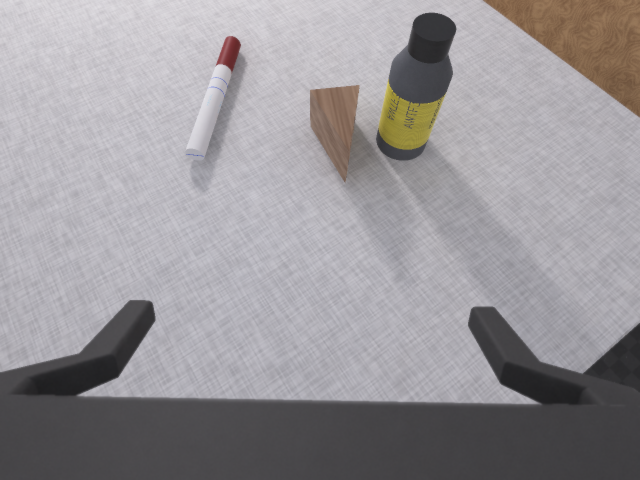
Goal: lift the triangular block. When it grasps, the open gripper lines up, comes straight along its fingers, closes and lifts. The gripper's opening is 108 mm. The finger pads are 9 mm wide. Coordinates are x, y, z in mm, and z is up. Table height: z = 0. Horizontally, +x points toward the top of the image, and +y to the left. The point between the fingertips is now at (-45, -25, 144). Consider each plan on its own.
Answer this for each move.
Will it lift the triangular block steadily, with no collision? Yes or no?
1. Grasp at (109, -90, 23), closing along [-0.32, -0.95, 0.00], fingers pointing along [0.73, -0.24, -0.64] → No
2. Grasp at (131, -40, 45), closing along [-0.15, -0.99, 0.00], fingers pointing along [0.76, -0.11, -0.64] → No
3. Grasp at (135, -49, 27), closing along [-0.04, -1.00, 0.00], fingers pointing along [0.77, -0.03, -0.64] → No
